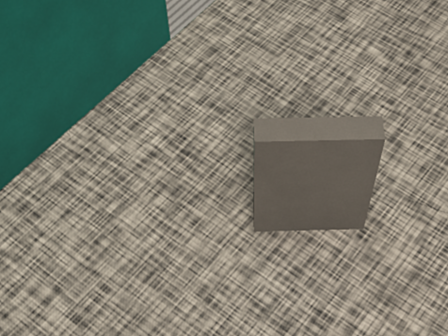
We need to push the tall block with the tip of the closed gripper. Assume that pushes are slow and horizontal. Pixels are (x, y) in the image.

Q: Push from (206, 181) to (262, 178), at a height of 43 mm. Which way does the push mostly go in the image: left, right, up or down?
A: right

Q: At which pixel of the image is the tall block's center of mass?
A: (313, 178)

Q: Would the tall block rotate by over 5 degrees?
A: No
